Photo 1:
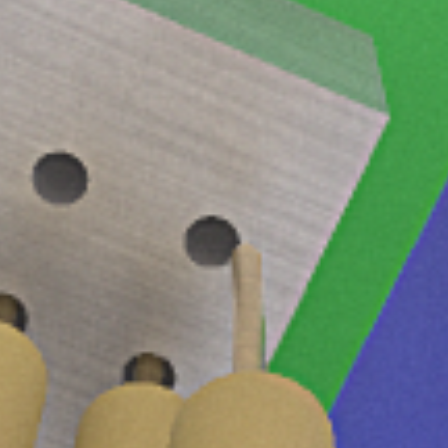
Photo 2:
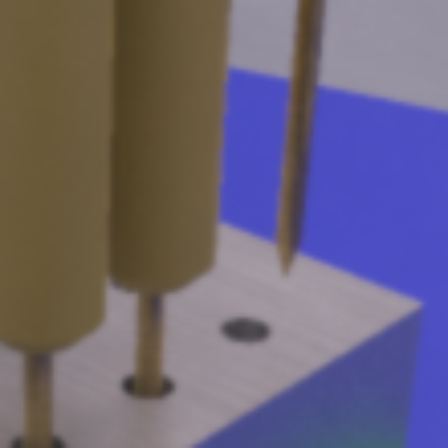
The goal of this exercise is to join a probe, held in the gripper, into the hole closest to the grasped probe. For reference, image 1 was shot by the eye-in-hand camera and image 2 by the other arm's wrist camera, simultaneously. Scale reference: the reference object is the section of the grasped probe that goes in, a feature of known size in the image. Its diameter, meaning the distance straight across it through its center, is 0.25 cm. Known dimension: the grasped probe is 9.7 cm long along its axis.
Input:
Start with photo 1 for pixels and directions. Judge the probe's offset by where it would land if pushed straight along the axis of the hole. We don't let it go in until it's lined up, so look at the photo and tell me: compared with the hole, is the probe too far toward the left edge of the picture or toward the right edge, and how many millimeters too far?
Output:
Toward the right edge, 3 mm

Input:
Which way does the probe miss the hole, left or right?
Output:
right

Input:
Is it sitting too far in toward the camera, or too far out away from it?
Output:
Too far in toward the camera

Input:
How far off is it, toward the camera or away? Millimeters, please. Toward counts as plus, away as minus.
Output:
+2 mm
